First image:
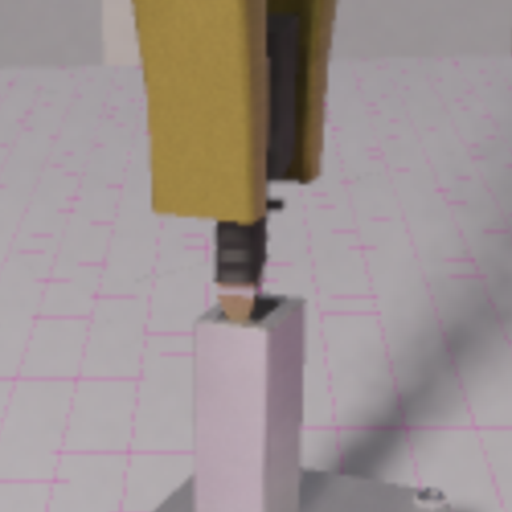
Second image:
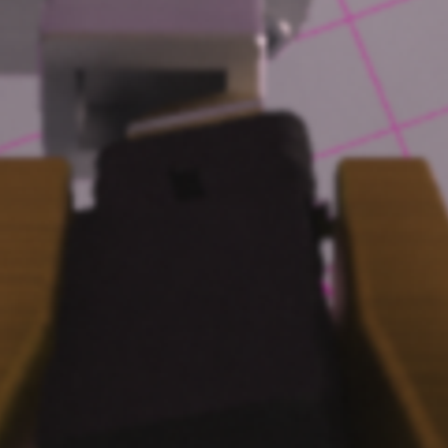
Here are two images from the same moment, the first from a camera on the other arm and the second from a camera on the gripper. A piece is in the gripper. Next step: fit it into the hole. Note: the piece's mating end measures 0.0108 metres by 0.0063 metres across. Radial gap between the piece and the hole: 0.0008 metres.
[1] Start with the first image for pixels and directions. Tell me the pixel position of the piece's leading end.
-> [240, 315]

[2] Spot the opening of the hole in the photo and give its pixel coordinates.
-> [250, 309]

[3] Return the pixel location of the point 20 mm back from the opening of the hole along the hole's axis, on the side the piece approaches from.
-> [252, 195]

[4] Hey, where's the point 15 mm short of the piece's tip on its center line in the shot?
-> [241, 230]

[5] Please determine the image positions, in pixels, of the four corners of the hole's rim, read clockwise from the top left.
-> [215, 317], [243, 295], [285, 300], [258, 322]

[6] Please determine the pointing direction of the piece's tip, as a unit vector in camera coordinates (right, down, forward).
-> [0.05, 0.89, 0.45]

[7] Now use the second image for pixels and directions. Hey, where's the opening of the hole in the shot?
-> [151, 110]

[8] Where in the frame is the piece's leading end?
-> [204, 112]

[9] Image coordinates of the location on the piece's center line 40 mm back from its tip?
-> [204, 418]

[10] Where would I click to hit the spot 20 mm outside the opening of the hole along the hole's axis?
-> [144, 242]

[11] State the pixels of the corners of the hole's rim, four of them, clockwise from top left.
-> [75, 68], [227, 68], [226, 151], [78, 151]

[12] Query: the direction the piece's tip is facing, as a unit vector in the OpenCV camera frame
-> [0.00, -0.48, 0.88]

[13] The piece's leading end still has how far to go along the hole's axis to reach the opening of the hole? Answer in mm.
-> 0.2 mm

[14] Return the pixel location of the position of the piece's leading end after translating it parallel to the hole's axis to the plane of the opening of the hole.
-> [204, 112]

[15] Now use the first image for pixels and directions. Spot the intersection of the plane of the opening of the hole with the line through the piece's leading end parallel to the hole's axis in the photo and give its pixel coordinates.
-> [240, 316]

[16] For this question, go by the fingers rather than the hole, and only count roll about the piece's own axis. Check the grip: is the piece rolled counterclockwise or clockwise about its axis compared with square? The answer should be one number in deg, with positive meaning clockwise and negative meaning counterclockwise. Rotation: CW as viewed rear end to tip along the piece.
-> -13

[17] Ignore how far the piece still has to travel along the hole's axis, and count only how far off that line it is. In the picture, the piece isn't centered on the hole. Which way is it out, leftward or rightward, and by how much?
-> Leftward, 1.7 mm

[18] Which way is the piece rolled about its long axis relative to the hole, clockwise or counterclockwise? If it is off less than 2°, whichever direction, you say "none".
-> Counterclockwise

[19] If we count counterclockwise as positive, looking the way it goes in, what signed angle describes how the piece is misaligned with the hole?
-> 13°

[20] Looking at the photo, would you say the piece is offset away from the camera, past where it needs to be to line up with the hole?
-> No

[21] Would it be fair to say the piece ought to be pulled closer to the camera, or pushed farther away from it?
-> pushed

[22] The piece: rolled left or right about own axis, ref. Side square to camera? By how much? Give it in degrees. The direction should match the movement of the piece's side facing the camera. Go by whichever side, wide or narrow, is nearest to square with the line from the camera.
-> Can't tell exactly from this view: somewhere between 23° left and 7° right. I'd look again from closer, or from another side.

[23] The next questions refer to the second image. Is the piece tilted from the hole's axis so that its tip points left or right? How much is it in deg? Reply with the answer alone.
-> 0°

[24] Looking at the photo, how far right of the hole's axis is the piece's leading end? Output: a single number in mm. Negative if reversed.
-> +4.3

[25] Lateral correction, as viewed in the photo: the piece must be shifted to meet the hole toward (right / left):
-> Left
